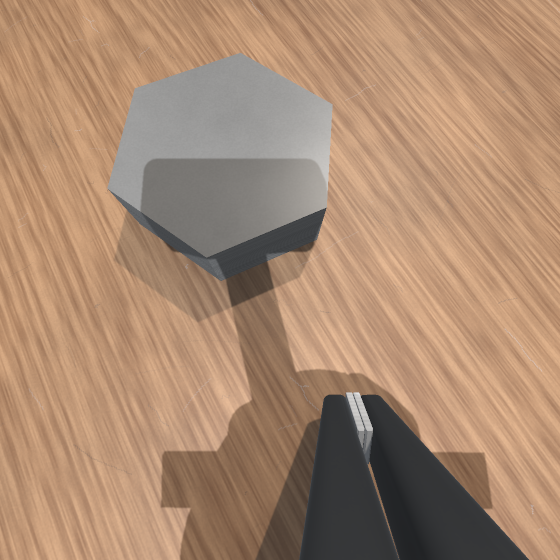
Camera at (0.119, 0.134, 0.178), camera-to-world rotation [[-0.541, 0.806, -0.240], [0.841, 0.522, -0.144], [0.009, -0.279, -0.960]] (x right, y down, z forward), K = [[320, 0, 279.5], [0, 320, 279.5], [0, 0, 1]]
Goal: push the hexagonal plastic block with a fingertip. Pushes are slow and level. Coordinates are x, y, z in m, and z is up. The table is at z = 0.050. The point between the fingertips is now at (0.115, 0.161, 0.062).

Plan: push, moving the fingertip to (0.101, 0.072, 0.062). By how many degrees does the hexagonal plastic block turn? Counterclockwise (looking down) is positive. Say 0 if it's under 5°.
-22

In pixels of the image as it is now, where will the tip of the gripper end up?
(171, 243)

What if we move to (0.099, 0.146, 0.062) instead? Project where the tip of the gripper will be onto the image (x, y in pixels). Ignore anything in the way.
(335, 344)

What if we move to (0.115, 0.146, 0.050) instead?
(311, 382)
